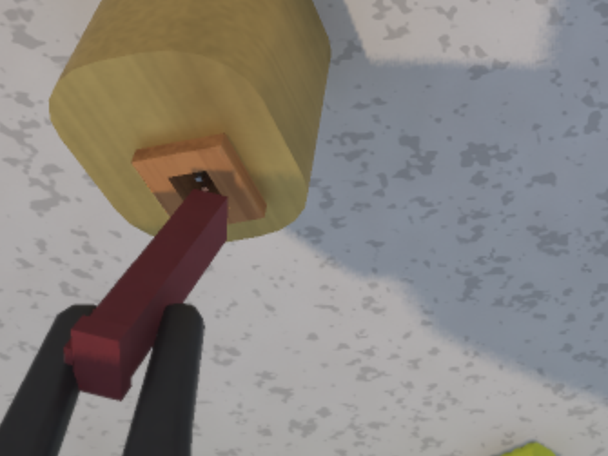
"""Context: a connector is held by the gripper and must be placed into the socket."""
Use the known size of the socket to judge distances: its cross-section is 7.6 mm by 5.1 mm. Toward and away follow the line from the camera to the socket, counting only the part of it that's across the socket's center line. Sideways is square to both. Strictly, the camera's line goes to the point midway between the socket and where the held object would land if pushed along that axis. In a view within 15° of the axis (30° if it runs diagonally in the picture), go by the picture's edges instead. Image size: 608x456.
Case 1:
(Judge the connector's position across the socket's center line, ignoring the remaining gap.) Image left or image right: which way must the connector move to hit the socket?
Image left

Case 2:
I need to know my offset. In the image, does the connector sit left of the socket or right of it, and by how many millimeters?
Right of it, 2 mm

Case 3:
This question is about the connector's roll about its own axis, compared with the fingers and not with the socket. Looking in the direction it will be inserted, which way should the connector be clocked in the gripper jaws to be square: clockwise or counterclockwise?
Counterclockwise

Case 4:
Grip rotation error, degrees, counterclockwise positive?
-6°

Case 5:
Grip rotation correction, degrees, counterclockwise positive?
+6°

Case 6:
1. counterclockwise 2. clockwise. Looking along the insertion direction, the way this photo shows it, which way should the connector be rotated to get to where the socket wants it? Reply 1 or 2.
1

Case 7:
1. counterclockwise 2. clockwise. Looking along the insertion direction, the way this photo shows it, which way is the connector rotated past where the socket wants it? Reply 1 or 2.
2

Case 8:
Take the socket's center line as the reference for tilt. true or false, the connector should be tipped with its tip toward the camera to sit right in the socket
true

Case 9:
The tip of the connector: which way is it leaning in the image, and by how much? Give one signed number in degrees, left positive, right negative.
-16°

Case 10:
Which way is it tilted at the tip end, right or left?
right
